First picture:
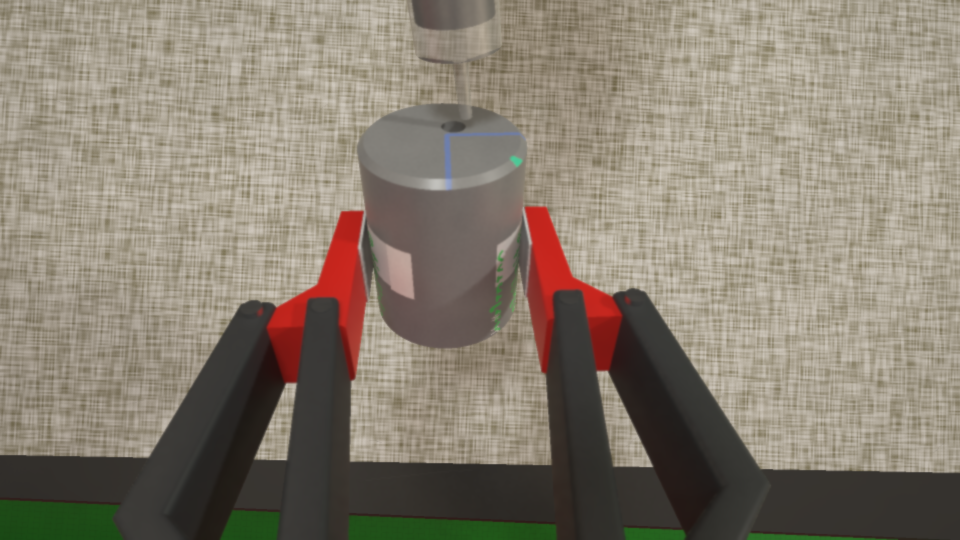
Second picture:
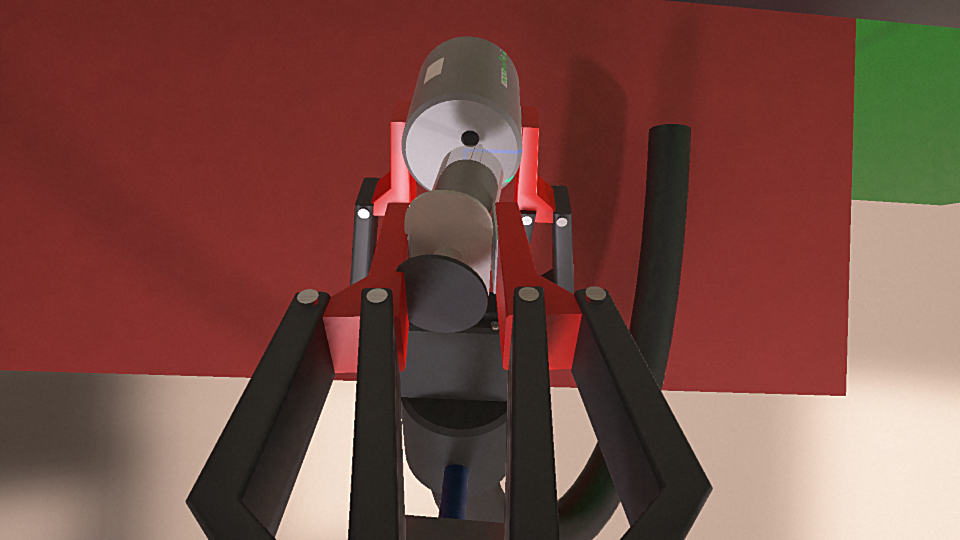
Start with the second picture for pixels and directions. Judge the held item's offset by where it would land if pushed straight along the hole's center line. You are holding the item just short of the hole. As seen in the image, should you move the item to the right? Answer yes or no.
No
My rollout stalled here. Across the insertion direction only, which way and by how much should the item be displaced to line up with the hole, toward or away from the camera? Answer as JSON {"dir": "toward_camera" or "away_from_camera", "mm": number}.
{"dir": "toward_camera", "mm": 1.3}
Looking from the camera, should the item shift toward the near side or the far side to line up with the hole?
Near side
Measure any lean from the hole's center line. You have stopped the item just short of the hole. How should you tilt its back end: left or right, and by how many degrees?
Right, 6°
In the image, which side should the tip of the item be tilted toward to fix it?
Left
